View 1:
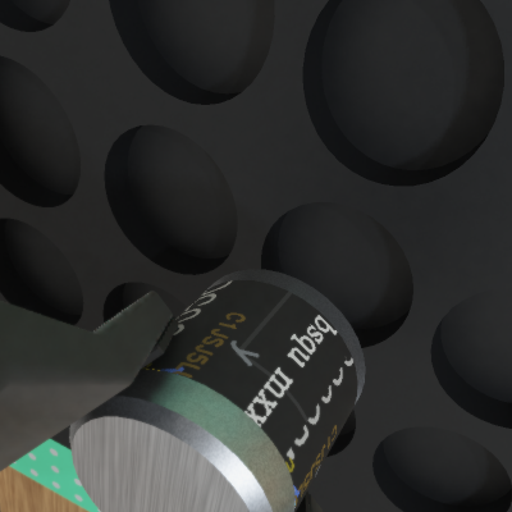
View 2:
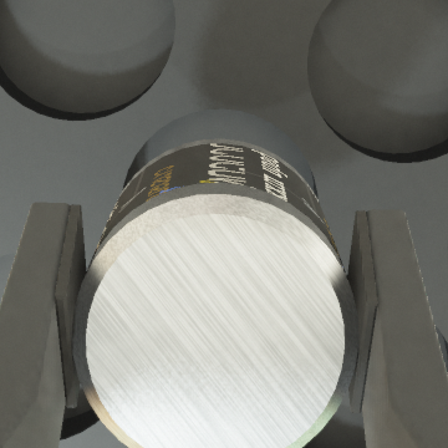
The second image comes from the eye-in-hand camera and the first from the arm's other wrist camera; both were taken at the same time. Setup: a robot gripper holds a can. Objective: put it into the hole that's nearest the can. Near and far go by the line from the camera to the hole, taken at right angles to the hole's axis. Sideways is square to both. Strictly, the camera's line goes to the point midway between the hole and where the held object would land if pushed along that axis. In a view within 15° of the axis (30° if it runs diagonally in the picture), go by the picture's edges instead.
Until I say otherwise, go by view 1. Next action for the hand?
It's lined up and straight, so push it straight in.
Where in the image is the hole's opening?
(333, 280)
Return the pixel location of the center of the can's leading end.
(281, 347)
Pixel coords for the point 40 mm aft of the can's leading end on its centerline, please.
(168, 492)
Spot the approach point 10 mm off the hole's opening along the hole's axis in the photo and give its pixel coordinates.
(316, 302)
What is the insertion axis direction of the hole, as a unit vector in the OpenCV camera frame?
[0.41, -0.57, 0.72]
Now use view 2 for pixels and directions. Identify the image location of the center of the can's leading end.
(217, 246)
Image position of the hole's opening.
(219, 206)
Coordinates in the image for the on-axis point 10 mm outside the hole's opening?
(219, 220)
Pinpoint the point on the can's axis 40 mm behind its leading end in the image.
(215, 336)
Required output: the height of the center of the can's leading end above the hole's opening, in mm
28 mm
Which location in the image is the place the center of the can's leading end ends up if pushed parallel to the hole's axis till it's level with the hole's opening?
(218, 205)
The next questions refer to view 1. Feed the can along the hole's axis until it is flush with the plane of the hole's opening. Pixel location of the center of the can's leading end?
(333, 281)
